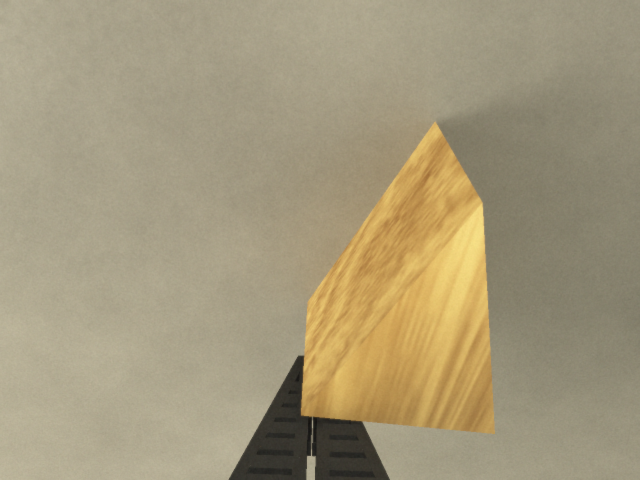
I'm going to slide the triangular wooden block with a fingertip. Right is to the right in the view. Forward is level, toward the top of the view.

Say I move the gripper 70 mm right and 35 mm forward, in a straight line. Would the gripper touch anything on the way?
Yes.

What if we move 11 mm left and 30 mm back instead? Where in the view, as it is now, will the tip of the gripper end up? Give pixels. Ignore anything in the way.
(282, 424)

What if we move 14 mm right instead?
(362, 363)
